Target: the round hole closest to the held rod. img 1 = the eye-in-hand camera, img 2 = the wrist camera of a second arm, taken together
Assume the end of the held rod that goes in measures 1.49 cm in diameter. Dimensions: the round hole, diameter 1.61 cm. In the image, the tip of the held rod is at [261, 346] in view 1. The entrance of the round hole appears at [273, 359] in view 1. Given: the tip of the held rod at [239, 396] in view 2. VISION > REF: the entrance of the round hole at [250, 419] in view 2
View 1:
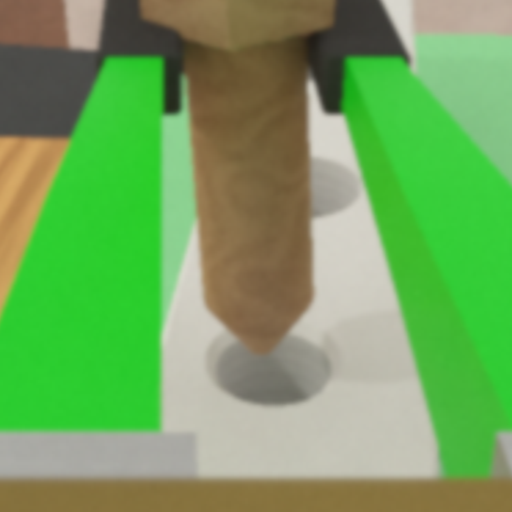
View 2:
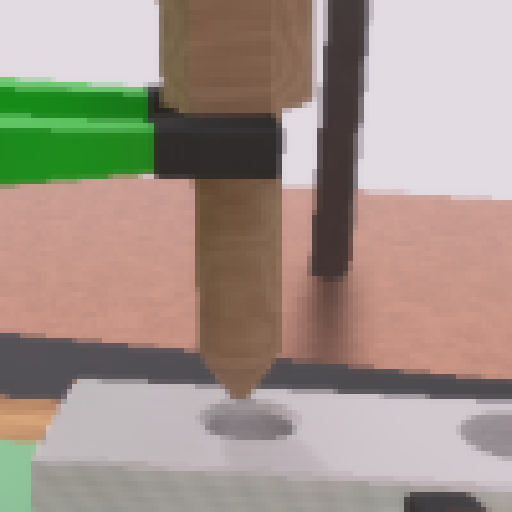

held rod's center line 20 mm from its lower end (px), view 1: [254, 224]
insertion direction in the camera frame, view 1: [0.06, 0.92, 0.39]
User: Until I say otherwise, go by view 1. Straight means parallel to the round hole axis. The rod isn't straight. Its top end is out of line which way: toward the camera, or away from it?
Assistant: toward
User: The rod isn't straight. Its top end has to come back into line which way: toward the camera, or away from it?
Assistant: away
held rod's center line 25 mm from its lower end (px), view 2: [238, 260]
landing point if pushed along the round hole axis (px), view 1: [262, 368]
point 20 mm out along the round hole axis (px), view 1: [269, 236]
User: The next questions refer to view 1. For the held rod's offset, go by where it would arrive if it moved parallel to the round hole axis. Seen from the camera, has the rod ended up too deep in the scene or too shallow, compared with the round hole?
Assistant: Too shallow
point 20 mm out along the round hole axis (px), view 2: [255, 313]
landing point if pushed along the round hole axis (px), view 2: [239, 416]
